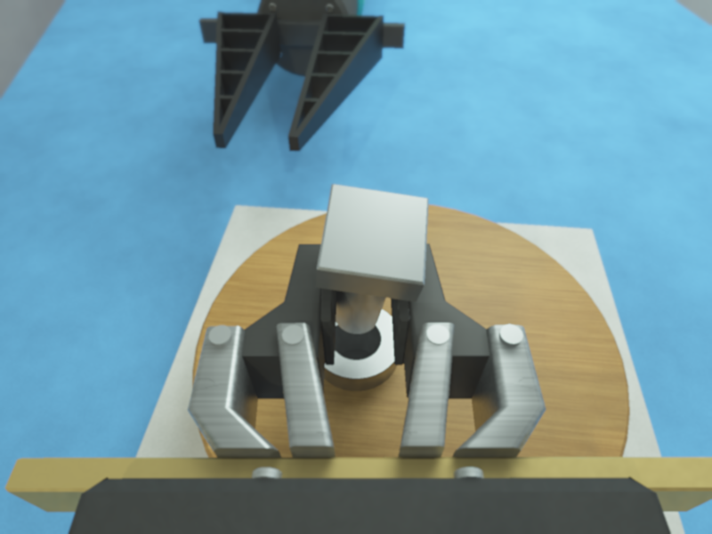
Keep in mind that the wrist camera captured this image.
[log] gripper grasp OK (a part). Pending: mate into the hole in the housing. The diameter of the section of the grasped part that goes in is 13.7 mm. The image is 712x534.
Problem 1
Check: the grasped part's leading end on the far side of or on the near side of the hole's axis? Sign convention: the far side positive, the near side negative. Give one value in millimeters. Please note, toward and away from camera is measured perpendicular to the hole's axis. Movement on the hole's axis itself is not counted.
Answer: -1
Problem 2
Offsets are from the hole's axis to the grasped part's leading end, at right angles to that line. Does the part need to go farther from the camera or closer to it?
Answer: Farther from the camera, by 1 mm.
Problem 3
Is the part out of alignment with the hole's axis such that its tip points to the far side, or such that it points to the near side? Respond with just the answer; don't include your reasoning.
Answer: Far side
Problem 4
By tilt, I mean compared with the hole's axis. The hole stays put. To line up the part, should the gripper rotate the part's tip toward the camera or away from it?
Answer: Rotate the tip 12° toward the camera.
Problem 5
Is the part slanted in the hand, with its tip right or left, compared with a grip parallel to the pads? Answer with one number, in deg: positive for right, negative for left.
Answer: -6
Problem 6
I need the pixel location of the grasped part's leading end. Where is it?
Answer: (356, 312)
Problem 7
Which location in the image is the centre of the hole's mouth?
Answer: (356, 338)
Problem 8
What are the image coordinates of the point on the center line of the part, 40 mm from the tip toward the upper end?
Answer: (373, 239)
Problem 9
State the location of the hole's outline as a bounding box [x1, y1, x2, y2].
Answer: [330, 317, 381, 360]
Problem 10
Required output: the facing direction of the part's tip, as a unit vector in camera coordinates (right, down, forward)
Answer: [-0.10, 0.48, 0.87]
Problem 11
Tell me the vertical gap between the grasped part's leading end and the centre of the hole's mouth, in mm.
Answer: 16 mm
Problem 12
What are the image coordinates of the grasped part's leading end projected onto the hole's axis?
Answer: (356, 308)
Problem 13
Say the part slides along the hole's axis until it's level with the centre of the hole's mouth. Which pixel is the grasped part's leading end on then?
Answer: (356, 341)
